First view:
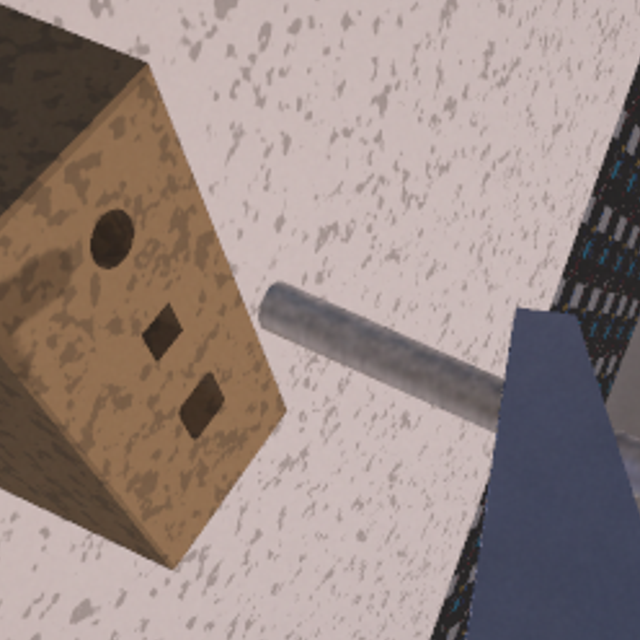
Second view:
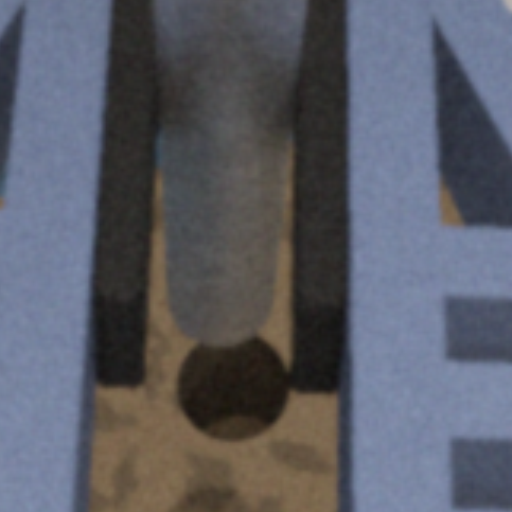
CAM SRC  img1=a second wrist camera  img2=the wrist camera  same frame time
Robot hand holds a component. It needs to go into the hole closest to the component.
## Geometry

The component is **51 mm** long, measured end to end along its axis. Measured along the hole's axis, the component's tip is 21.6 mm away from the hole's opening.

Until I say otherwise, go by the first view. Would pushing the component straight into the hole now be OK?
Yes. It's lined up and straight, so guide it straight in.
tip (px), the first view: (273, 305)
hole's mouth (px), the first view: (112, 239)
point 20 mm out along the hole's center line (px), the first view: (260, 303)
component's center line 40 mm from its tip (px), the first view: (593, 448)
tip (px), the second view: (220, 295)
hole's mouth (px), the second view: (233, 386)
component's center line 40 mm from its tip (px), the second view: (229, 25)
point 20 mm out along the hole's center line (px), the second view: (226, 304)
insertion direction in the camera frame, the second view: [-0.03, 0.21, 0.98]
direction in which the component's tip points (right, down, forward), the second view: [-0.06, 0.22, 0.97]
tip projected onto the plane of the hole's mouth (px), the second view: (228, 384)
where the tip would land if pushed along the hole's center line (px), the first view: (112, 236)
